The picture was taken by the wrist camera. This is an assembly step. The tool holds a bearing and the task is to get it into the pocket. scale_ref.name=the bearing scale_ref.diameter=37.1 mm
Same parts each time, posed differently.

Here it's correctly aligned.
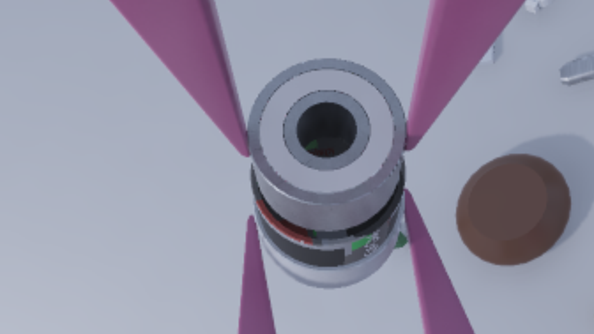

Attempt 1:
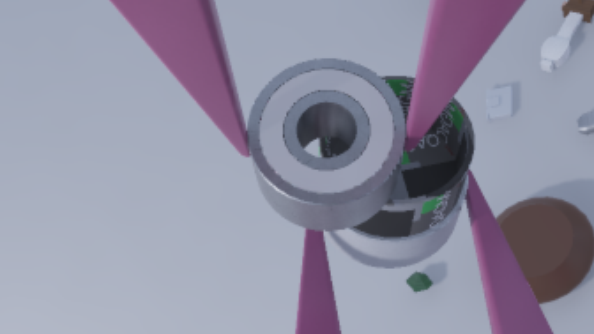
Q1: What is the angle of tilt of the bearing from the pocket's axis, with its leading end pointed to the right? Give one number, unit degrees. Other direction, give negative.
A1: -0.4
